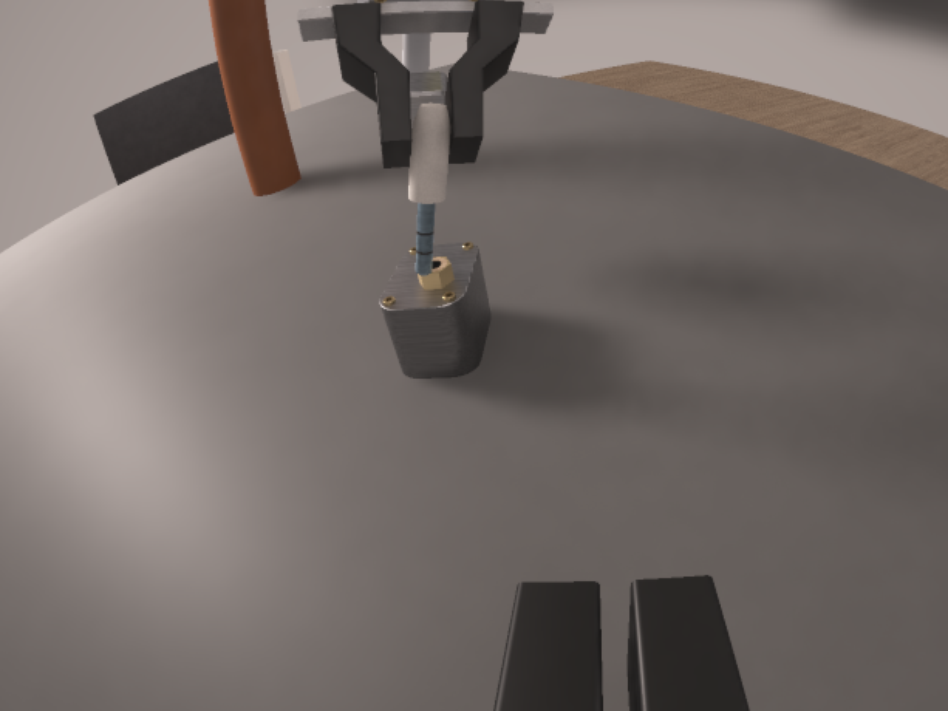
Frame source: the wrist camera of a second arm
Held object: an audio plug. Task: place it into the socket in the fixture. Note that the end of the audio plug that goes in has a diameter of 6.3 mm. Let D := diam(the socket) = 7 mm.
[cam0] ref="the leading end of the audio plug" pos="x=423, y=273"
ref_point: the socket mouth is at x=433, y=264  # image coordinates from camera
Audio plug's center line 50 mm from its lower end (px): x=430, y=142
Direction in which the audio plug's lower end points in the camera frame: [-0.16, 0.81, 0.56]
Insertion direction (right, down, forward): [0.07, 0.77, 0.64]
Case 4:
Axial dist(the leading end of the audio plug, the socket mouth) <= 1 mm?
Yes
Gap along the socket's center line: 0.7 mm
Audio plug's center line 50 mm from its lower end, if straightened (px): x=394, y=147
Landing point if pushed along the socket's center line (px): x=424, y=274
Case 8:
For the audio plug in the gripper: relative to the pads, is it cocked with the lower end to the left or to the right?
Left
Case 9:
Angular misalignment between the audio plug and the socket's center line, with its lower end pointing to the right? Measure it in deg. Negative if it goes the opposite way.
-14
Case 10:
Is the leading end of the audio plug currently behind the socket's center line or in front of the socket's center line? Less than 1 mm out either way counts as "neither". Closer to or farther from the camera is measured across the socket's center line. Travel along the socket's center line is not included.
In front
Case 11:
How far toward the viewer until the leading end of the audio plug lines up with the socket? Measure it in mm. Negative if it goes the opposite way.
-5.8
